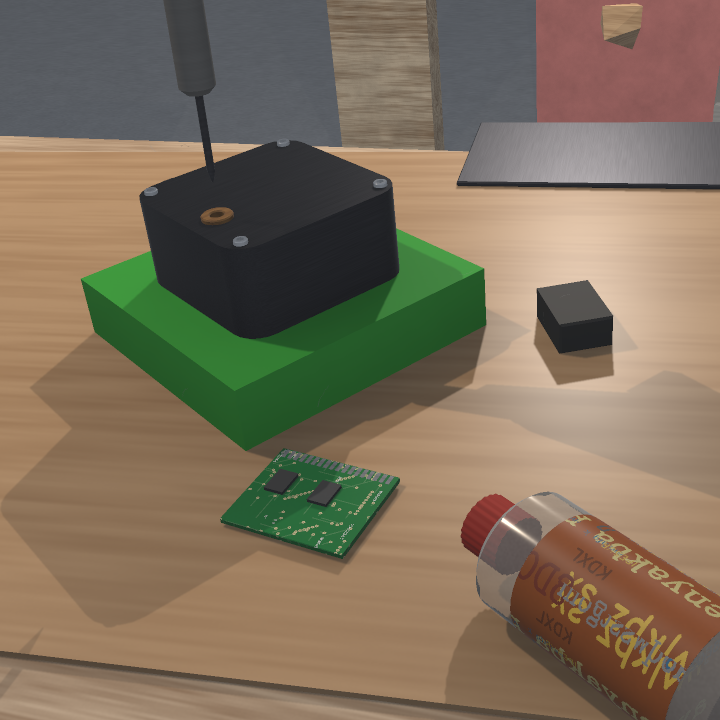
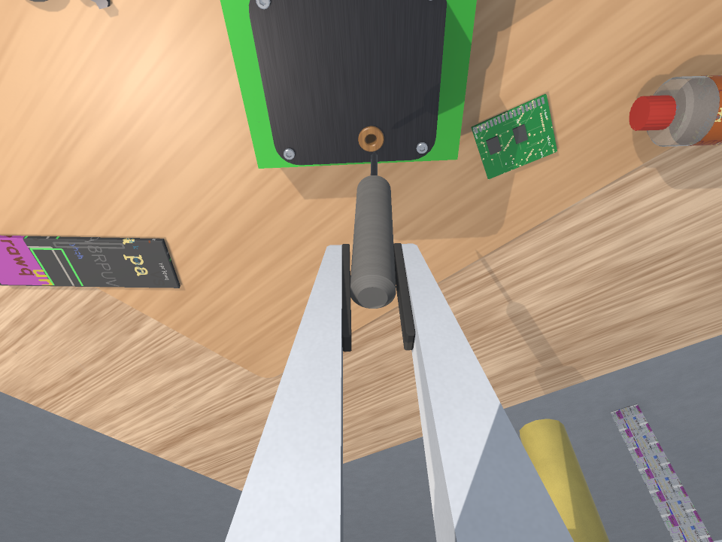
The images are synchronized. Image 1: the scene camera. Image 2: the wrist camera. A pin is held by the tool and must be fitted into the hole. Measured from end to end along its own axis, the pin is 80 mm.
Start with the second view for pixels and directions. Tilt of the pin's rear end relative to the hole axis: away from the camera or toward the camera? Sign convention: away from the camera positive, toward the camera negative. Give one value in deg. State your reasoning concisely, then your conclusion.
If it were straight, the pin would be seen about 26° from end-on
It's seen about 24° from end-on
Its rear end leans 26 - 24 = 2° toward the camera, so its tip points away from the camera
So: -2
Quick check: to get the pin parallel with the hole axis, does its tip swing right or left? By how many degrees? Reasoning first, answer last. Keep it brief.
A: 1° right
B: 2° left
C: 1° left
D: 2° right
Tip at (374, 152)
50 mm back along its center line: (373, 225)
If it were straight, that would be at (380, 231)
The difference has a component of 6.6 px left
At about 3.45 px/mm, that's 6.6 / 3.45 = 1.9 mm
Its rear end leans asin(1.9 / 50) = 2° that way, so its tip points right
So: B
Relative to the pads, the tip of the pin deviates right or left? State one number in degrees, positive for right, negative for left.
4
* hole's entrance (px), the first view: (216, 213)
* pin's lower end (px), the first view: (212, 182)
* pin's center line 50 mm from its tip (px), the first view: (185, 14)
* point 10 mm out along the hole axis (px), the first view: (211, 184)
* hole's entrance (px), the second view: (371, 140)
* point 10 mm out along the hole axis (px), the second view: (372, 151)
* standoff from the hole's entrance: 10.7 mm
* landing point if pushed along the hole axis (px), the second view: (373, 139)
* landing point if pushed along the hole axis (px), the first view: (218, 214)
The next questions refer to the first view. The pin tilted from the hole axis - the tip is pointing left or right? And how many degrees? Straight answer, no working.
left, 1°
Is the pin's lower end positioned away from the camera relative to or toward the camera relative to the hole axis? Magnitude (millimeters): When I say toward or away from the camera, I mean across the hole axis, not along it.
toward, 0.7 mm
